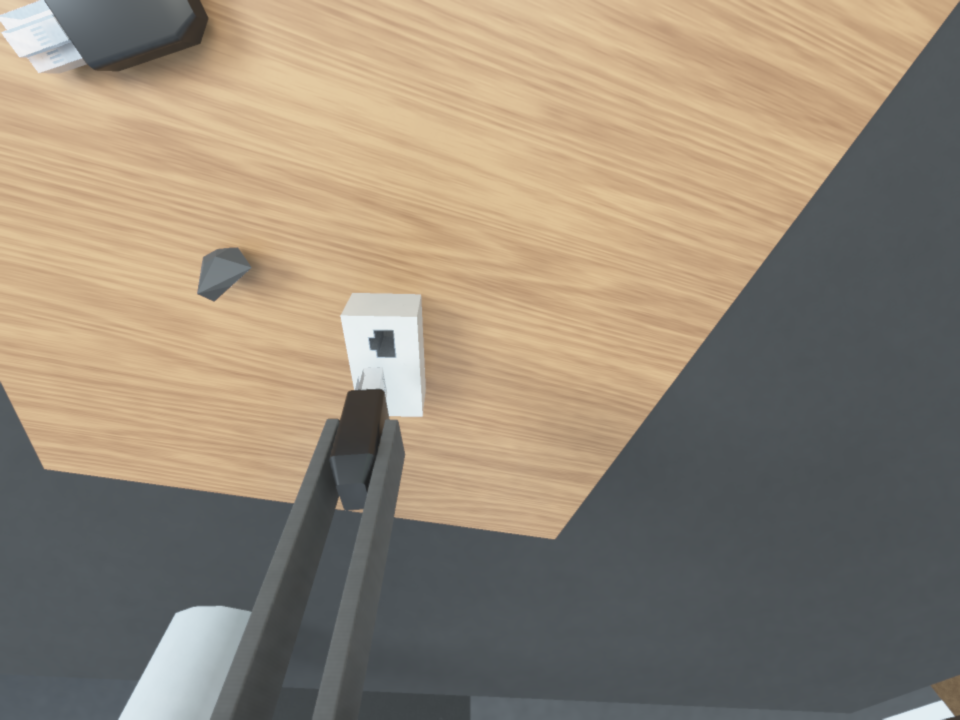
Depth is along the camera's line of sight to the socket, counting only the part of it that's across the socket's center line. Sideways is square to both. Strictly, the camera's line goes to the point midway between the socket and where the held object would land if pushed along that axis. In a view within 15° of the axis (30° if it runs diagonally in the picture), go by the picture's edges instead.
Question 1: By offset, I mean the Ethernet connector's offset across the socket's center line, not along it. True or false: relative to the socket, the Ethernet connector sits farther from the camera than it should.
True
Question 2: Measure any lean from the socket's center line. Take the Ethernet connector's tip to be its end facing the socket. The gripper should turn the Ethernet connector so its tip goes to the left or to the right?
So the tip goes to the right.
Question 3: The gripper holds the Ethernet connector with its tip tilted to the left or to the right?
The tip is tilted to the left.
